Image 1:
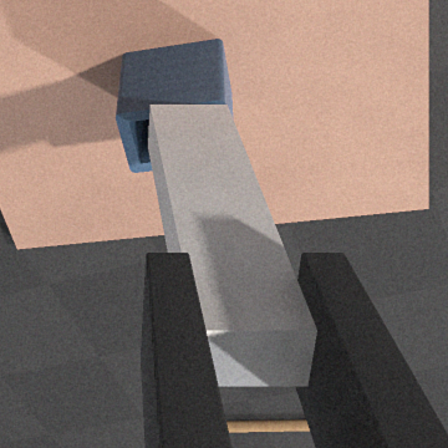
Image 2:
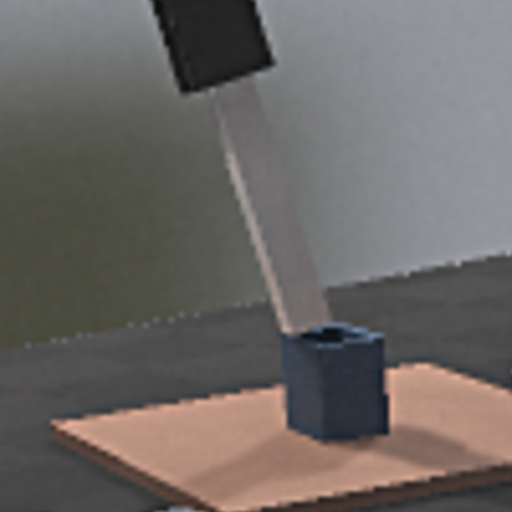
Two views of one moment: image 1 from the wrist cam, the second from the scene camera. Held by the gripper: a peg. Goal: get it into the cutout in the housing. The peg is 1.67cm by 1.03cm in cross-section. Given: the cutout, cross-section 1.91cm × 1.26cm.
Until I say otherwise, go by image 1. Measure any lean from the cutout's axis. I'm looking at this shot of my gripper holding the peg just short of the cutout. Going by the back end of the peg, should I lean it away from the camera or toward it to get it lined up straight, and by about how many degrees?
Away from the camera, 13°

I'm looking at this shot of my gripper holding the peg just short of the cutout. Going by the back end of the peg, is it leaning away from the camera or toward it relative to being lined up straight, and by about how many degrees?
Toward the camera, 13°

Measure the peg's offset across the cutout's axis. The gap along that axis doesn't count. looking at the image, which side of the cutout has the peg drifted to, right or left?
right

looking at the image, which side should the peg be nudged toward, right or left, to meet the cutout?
left

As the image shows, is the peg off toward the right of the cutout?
Yes

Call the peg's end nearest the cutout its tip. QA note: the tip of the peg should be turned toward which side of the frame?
Right

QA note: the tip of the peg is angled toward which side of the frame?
Left

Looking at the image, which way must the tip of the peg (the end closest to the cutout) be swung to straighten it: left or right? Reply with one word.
right

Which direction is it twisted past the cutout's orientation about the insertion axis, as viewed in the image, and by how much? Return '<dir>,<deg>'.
clockwise,14

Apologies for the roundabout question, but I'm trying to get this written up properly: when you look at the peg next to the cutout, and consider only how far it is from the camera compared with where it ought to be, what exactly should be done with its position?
Move it farther from the camera

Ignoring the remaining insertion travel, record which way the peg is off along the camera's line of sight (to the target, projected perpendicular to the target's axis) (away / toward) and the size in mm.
Toward, 5.4 mm
